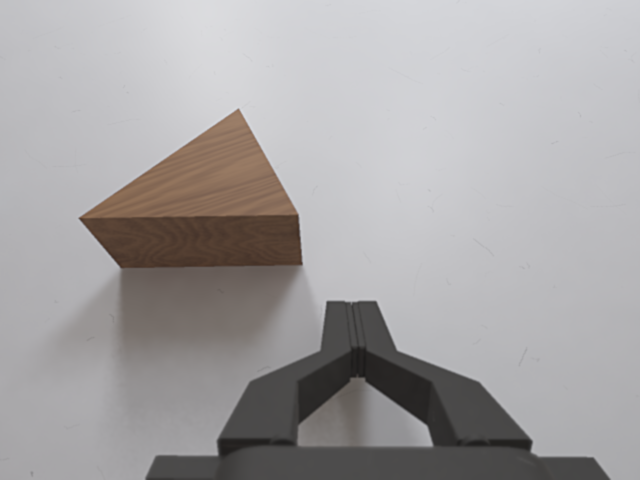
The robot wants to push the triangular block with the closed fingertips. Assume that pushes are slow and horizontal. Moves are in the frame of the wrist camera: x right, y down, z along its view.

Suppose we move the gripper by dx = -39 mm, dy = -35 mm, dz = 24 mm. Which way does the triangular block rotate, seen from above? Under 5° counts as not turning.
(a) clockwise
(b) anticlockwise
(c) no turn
b

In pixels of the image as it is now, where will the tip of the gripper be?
(251, 217)
